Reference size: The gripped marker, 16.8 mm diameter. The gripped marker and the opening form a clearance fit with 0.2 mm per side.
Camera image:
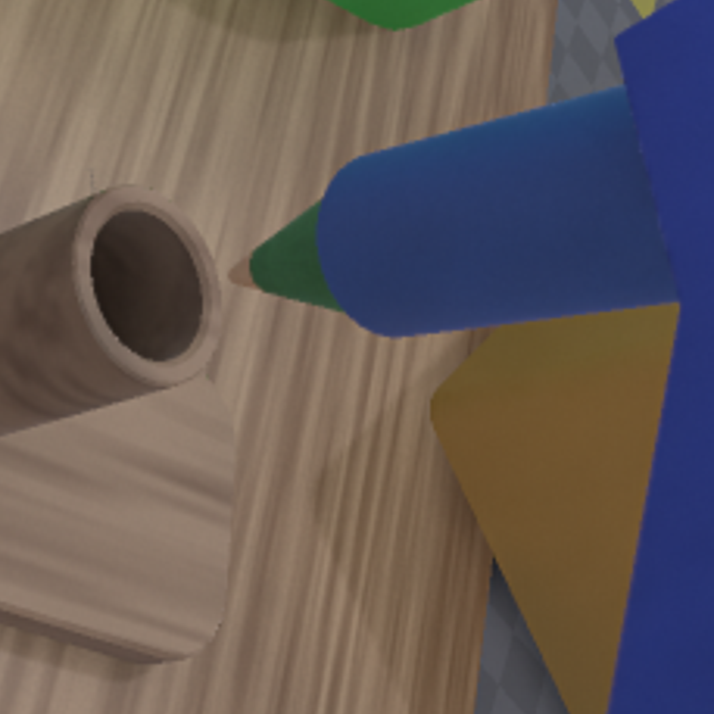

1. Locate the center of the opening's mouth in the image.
[152, 283]

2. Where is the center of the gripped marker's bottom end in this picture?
[234, 275]

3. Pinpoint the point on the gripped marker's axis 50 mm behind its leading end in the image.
[622, 198]

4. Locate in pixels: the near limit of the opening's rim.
[101, 300]

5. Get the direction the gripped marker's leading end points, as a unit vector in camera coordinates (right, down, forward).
[-0.56, 0.15, 0.81]

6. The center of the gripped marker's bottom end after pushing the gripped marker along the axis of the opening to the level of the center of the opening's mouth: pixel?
[134, 309]

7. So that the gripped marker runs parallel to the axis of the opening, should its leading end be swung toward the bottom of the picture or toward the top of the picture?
Down

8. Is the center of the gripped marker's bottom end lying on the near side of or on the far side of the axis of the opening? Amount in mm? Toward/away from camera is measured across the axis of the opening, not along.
Near side, 4.1 mm

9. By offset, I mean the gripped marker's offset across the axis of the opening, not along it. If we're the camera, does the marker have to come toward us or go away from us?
away from us

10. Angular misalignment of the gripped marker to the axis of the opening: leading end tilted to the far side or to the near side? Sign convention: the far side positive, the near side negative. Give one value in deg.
+13.9

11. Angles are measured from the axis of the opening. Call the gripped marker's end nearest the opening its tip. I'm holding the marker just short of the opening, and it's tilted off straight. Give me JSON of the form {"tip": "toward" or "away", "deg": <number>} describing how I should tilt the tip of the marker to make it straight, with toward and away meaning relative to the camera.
{"tip": "toward", "deg": 13.9}
